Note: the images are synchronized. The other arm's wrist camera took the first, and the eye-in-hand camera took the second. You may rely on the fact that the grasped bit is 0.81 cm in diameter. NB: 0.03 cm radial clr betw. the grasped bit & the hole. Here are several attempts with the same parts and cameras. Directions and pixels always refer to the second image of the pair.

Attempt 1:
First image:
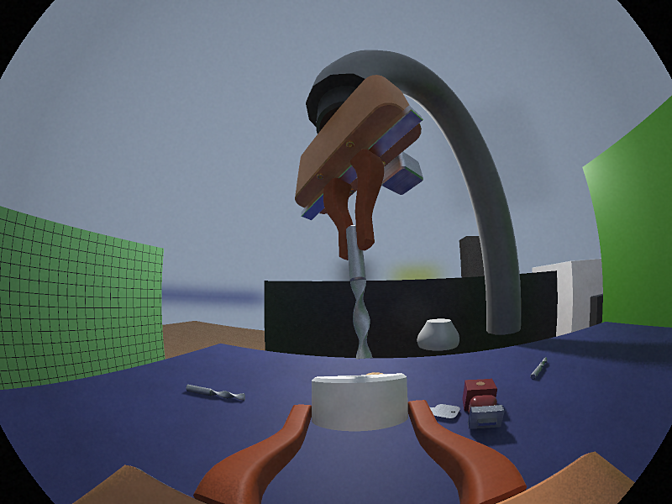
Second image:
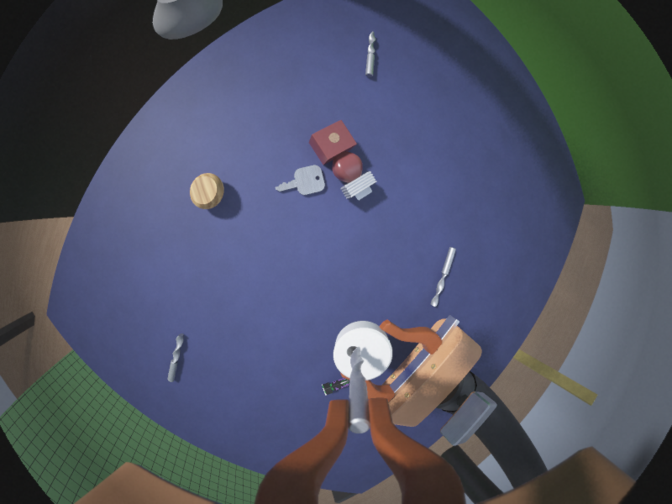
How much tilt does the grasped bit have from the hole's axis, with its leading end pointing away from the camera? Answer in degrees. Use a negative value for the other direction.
-3

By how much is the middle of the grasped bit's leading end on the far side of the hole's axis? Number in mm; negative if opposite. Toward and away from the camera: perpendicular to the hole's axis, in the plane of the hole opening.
-3.2

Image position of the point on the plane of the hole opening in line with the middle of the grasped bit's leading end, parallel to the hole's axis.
(356, 347)

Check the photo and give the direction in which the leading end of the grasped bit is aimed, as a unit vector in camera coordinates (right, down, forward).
[0.07, -0.02, 1.00]

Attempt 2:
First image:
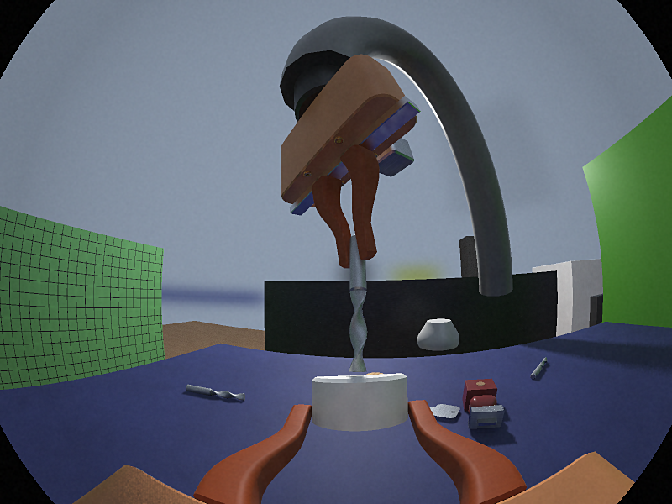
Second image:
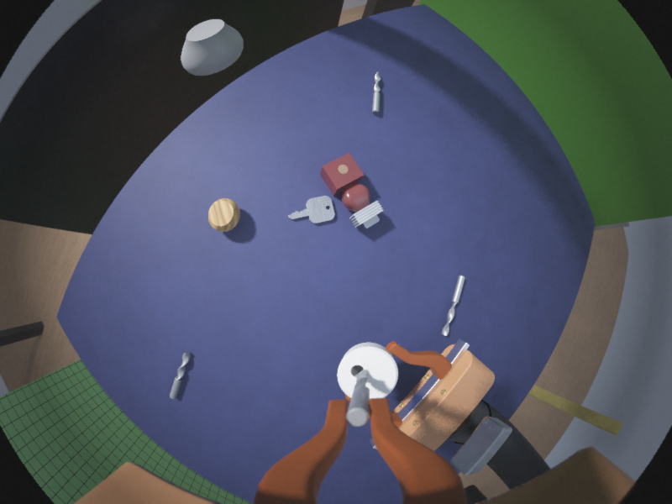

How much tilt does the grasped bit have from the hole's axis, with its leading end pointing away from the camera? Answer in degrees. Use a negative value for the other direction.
3

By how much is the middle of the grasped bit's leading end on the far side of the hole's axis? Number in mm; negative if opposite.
1.5

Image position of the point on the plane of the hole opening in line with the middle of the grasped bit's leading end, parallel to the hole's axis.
(364, 374)

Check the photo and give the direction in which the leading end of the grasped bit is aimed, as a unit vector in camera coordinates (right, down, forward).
[0.15, 0.28, 0.95]
